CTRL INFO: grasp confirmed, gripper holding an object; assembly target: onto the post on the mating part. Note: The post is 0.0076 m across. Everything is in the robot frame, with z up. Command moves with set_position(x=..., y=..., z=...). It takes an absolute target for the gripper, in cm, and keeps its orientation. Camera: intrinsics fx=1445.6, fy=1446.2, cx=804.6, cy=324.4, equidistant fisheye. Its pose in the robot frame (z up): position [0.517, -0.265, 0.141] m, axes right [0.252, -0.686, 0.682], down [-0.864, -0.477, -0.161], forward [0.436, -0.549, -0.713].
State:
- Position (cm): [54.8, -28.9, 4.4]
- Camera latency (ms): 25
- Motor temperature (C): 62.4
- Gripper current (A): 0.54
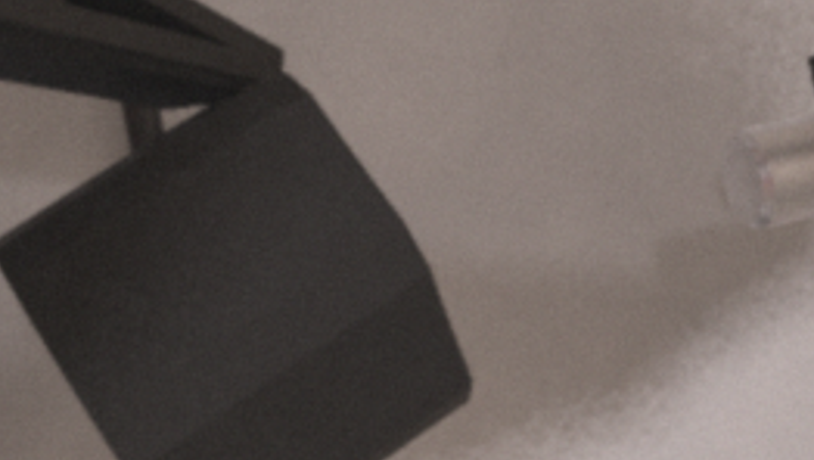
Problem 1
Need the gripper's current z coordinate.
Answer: 4.4 cm
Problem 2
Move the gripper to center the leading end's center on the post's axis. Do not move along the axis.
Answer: set_position(x=54.5, y=-29.0, z=4.7)
